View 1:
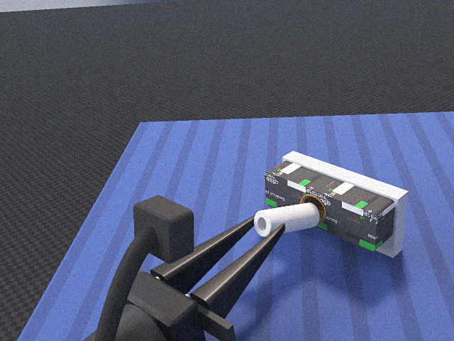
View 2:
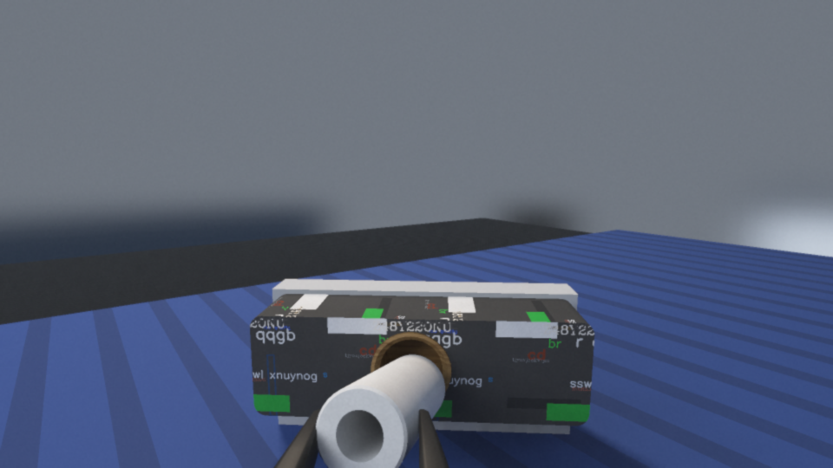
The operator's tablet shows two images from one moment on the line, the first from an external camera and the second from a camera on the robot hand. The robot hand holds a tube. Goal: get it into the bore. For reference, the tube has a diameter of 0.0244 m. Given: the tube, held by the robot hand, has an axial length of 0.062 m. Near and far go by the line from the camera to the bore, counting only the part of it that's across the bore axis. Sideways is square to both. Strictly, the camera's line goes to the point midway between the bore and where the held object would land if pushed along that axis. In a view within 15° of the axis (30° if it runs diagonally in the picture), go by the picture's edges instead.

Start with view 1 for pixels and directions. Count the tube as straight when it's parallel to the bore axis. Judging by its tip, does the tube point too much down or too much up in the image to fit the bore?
down

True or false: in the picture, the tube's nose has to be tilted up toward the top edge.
True
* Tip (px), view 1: (310,215)
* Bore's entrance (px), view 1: (312,208)
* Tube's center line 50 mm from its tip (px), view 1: (272,222)
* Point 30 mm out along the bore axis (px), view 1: (293,222)
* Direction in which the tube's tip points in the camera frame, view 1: [0.81, -0.08, 0.58]
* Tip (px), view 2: (413,387)
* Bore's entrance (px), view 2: (410,371)
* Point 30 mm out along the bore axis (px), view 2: (404,412)
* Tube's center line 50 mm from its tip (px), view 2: (374,422)
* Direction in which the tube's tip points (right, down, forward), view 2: [0.21, 0.13, 0.97]
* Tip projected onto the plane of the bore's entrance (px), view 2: (414,380)
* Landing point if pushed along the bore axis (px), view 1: (314,212)

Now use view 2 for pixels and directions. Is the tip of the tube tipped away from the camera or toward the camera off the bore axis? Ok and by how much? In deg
Away, 14.9°

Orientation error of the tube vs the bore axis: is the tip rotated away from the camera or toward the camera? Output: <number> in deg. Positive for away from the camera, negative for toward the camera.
14.9

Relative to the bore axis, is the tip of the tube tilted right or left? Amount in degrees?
Right, 11.1°
